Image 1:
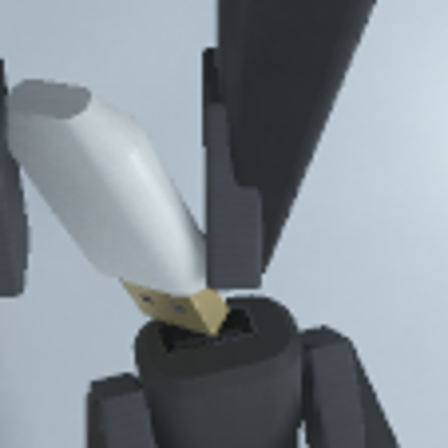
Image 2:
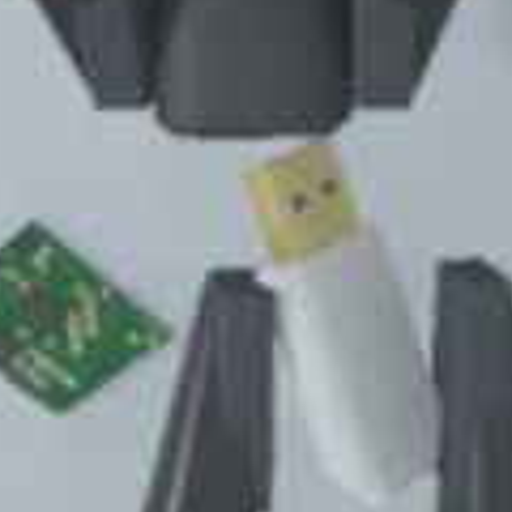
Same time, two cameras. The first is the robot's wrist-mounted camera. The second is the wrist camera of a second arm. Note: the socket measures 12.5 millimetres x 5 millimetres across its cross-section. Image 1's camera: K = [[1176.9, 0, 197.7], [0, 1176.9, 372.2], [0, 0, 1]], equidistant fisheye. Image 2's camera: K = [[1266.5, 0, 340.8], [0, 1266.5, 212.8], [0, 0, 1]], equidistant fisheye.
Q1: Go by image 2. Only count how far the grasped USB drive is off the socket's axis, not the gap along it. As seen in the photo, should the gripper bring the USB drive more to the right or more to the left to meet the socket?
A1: It should bring it more to the left.
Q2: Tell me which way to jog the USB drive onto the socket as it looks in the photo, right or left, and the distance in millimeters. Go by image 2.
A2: Left, 2.5 millimeters
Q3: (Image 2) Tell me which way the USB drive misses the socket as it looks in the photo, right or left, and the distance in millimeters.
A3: Right, 2.5 millimeters
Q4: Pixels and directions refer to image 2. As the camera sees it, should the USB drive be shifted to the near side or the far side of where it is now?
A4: the near side
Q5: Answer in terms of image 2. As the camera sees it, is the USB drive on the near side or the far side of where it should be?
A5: the far side
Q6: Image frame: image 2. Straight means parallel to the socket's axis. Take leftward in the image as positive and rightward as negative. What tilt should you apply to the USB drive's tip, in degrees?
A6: -18.3°
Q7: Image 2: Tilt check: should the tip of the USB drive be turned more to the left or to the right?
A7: right
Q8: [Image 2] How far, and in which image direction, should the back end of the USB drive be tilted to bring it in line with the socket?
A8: 18.3° to the left
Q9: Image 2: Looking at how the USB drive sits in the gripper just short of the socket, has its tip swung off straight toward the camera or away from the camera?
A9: Its tip has swung 4.6° away from the camera.
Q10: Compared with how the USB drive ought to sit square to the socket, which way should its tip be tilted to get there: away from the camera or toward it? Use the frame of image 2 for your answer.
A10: Toward it
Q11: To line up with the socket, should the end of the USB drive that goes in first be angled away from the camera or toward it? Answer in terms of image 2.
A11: toward
